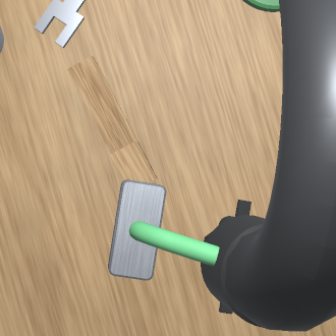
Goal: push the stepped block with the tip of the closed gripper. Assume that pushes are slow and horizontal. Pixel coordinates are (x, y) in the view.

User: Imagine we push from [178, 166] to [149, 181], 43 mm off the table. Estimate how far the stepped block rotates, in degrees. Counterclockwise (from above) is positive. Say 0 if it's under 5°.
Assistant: -8
